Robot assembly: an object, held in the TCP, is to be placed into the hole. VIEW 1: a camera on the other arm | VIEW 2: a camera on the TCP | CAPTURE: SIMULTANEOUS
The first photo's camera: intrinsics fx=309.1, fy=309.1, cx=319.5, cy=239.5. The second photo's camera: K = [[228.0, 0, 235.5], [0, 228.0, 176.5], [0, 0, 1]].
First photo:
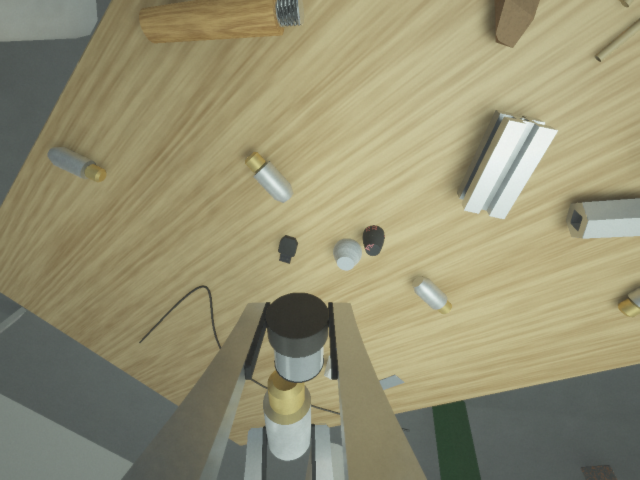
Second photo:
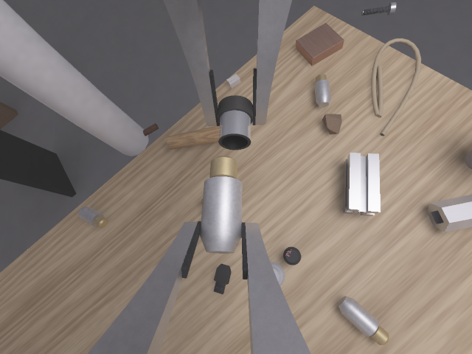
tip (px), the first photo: (285, 378)
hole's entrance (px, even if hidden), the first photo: (299, 360)
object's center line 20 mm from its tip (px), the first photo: (287, 409)
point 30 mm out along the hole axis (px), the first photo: (300, 405)
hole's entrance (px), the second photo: (234, 142)
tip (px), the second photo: (224, 159)
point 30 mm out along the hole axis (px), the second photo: (233, 193)
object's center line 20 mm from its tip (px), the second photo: (222, 194)
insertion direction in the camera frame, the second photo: [0.02, -0.94, 0.35]
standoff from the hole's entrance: 10.9 mm
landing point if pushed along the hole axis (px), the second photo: (225, 142)
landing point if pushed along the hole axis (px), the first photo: (284, 360)

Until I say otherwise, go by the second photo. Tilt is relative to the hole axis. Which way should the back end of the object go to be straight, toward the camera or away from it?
Away from the camera, by 2°.

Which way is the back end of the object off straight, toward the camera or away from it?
Toward the camera, by 2°.

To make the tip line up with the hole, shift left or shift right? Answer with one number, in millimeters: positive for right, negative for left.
5.5

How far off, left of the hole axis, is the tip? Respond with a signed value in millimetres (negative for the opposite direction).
5.5

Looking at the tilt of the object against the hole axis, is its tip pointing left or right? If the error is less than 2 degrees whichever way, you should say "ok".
ok
